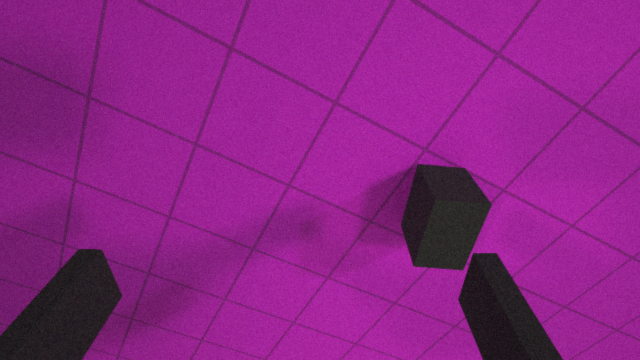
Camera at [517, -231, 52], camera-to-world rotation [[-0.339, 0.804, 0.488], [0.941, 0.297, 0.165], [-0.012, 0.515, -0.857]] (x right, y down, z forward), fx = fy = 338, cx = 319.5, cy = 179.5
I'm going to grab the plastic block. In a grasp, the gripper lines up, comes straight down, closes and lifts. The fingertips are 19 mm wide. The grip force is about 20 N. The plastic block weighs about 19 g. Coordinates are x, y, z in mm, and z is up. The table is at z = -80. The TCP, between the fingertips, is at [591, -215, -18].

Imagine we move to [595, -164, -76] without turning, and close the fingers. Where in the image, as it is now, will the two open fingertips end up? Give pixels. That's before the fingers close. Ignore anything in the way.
[292, 213] and [512, 215]

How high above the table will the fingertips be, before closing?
4 mm

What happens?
It's held firmly, and lifts cleanly.
